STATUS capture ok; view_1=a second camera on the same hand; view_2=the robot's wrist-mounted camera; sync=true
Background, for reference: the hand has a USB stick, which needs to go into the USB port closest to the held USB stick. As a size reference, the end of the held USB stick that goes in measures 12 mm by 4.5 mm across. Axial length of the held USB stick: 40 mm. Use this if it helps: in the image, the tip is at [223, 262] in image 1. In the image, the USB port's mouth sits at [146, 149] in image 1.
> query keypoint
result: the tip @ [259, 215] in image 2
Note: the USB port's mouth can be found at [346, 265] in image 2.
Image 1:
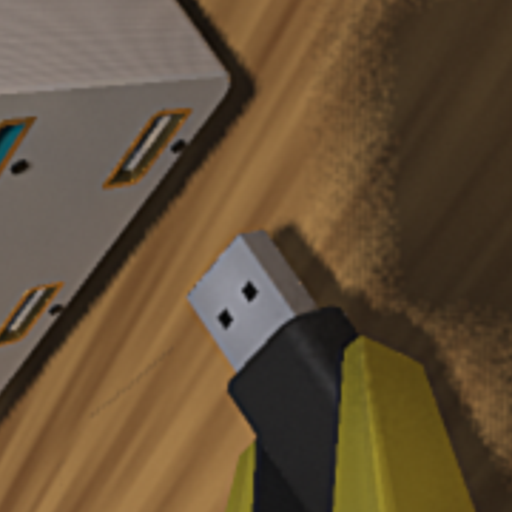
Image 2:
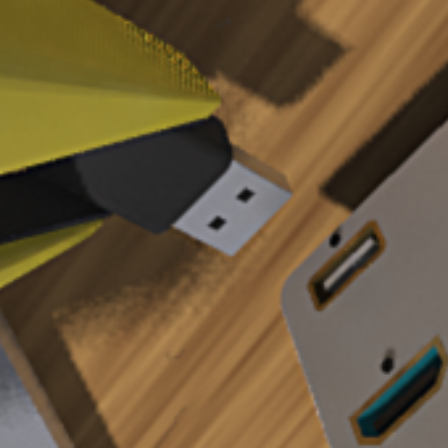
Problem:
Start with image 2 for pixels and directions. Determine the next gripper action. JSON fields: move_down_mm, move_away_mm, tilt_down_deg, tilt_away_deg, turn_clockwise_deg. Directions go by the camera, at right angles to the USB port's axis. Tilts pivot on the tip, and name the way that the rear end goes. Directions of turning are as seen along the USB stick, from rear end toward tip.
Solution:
{"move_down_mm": 0.1, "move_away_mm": -0.1, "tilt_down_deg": 0, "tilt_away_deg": 0, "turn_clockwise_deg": 0}
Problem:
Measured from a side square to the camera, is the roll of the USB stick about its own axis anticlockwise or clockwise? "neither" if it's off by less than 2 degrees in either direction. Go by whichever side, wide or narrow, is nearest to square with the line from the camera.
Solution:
clockwise
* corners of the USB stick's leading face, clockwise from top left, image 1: [238, 233], [264, 227], [210, 290], [184, 296]
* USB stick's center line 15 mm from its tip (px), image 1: [295, 367]
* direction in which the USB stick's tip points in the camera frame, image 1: [-0.54, -0.80, 0.24]
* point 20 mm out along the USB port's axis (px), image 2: [243, 207]
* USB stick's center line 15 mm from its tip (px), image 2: [172, 167]
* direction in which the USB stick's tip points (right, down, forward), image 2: [0.61, 0.50, 0.62]
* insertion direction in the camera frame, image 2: [0.61, 0.50, 0.62]
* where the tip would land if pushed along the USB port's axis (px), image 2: [346, 264]
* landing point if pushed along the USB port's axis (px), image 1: [146, 149]
